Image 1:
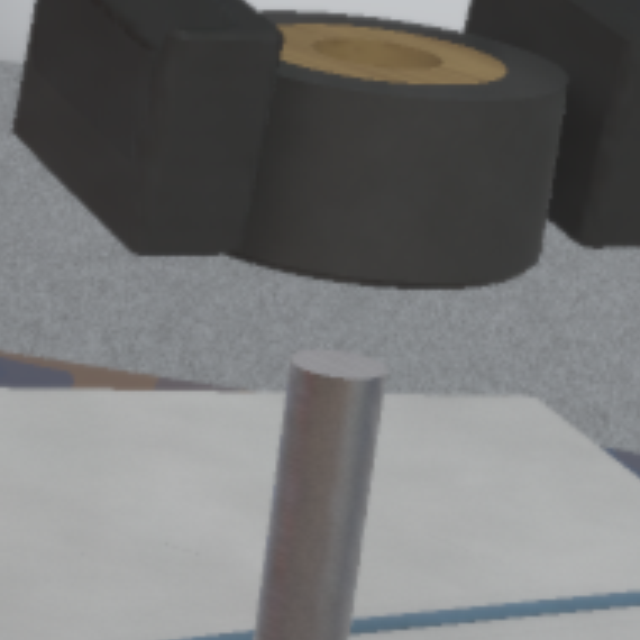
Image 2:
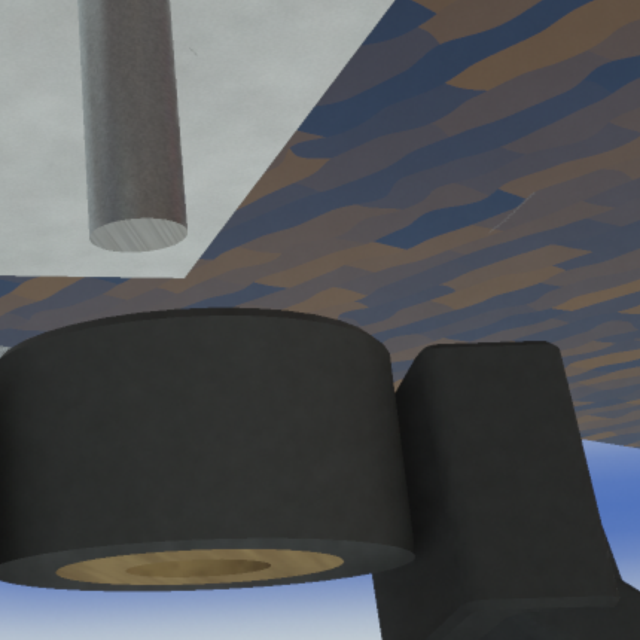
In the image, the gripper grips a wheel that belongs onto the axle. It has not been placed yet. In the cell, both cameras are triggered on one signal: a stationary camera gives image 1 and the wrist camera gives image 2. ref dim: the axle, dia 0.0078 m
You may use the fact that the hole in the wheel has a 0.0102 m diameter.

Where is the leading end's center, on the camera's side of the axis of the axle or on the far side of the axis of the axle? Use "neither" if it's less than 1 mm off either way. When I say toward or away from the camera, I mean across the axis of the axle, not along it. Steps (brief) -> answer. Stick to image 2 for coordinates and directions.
Image 2: leading end at (183, 364), axle at (138, 235)
Image 1: leading end at (350, 238), axle at (338, 363)
Let g be the gap along the axis, d the offset away from image 2's camera, and s the offset to the right in image 2
s ≈ 2.8 mm
In image 2 it looks 9.8 mm out along the axis: 0.94 g + 0.34 d = 9.8
In image 1 it looks -0.4 mm across the axis (right is positive): -0.6 d - 0.8 s = -0.4
Solving: g = 11.5 mm, d = -3.1 mm
Answer: Camera's side

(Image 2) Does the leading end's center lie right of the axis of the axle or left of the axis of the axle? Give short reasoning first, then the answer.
Leading end at (183, 364), axle at (138, 235)
Gap along the axis ≈ 11.5 mm
Pushed straight on, it lands at (172, 220)
Its miss has a component of 35.5 px right
Scale that way ≈ 12.82 px/mm
Offset = 35.5 / 12.82 = 2.8 mm
Answer: Right

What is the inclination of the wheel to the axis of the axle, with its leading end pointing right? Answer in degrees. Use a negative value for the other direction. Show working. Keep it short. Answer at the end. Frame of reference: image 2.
Leading end at (183, 364)
10 mm back along its center line: (193, 499)
If it were straight, that would be at (193, 499)
The difference has a component of 0.3 px left
At about 14.03 px/mm, that's 0.3 / 14.03 = 0.0 mm
Its rear end leans asin(0.0 / 10) = 0° that way
Answer: 0
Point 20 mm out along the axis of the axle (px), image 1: (372, 123)
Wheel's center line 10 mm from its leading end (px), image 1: (368, 114)
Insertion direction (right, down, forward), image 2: [-0.02, -0.94, 0.35]
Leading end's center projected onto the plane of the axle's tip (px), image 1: (331, 377)
